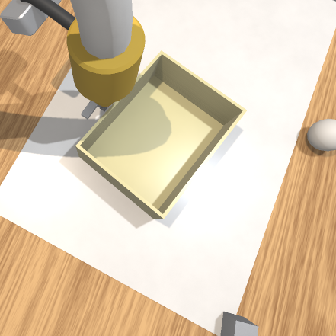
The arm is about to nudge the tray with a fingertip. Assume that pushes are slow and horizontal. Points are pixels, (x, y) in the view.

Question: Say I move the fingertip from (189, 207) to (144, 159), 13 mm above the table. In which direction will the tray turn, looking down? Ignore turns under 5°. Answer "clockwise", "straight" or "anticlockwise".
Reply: clockwise
